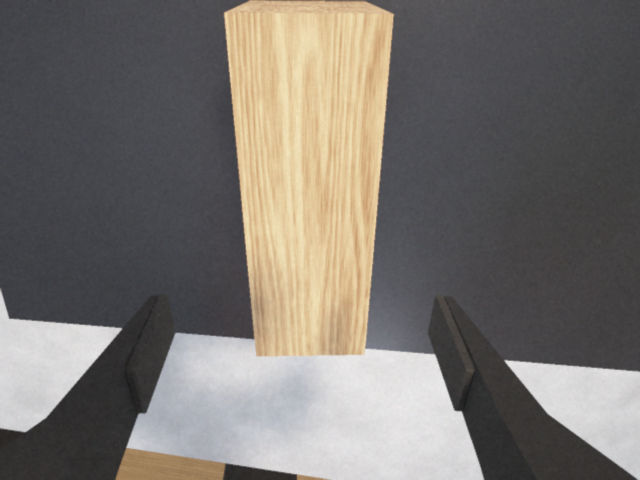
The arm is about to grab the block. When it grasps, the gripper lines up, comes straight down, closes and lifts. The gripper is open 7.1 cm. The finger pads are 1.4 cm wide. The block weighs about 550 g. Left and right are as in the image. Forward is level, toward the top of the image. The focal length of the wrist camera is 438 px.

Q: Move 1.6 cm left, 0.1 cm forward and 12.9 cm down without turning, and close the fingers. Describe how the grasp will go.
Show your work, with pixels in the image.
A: Open fingertips: [206, 148] and [341, 150]
Their height above the table: 4.3 cm
Way in: a finger hits the block at [353, 170].
Answer: A finger hits the block on the way in.

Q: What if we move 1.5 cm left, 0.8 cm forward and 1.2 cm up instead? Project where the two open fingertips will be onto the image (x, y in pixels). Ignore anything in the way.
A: [88, 319] and [384, 319]

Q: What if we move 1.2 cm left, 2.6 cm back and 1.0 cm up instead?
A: [134, 408] and [385, 407]

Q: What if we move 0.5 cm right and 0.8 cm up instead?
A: [182, 334] and [457, 334]

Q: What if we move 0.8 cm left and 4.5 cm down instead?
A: [182, 230] and [378, 232]

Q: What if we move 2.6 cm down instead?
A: [193, 260] and [411, 261]

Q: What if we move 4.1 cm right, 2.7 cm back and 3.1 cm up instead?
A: [328, 476] and [609, 473]

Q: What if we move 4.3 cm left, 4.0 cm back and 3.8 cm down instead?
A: [105, 330] and [287, 330]

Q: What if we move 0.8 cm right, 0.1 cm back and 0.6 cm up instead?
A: [195, 331] and [464, 331]
